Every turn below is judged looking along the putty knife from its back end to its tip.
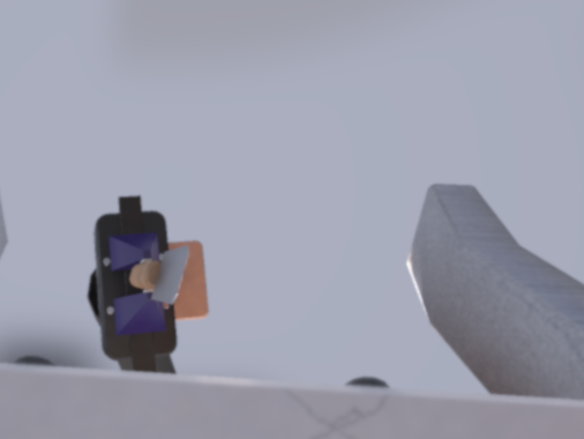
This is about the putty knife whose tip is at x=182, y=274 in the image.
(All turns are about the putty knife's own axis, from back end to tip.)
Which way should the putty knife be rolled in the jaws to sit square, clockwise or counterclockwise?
clockwise
